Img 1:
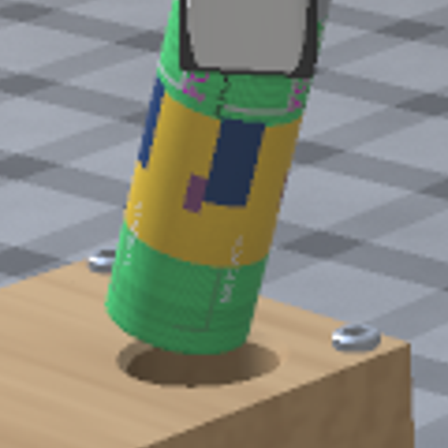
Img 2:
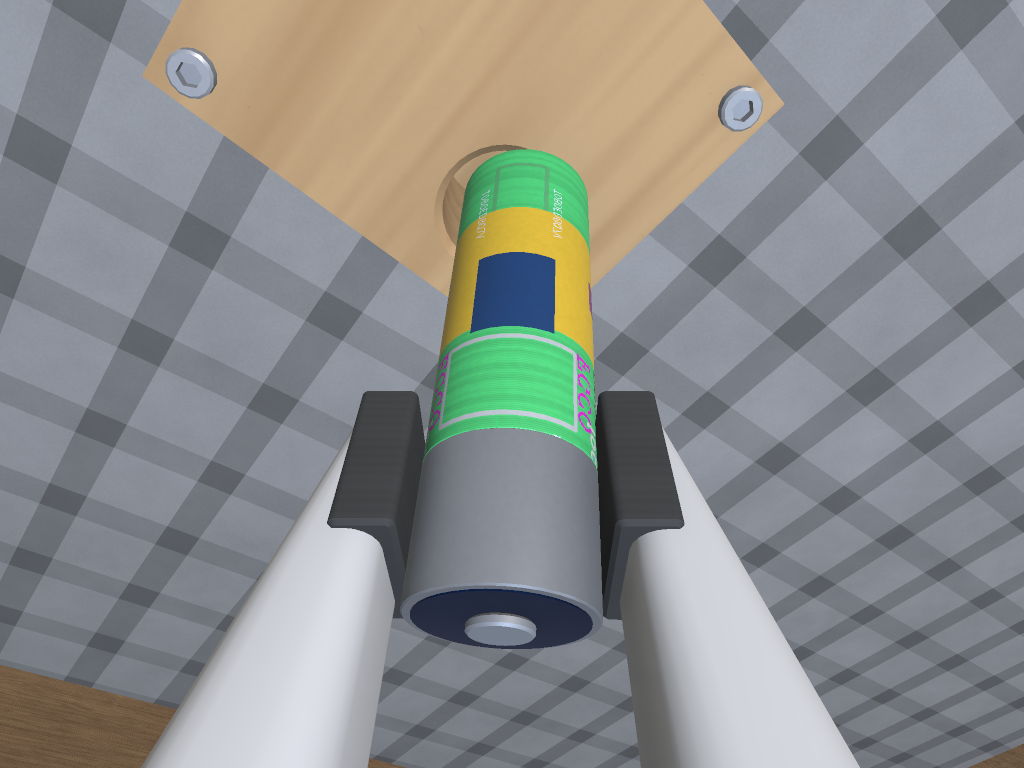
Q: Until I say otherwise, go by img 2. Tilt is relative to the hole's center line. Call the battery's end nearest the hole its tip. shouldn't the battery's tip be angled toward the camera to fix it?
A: no

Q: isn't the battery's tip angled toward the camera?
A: yes

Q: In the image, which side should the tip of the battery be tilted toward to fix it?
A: Left

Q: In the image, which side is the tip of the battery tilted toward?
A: Right

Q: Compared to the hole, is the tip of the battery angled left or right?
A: Right.

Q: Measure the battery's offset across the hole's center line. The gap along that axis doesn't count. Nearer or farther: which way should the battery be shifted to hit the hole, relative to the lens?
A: Farther

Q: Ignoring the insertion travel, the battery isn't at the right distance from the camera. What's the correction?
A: Move it farther from the camera.

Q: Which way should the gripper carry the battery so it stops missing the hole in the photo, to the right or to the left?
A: It should carry it to the left.

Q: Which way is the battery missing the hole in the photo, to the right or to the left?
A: It's missing it to the right.

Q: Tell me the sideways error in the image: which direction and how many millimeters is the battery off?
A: Right, 4 mm
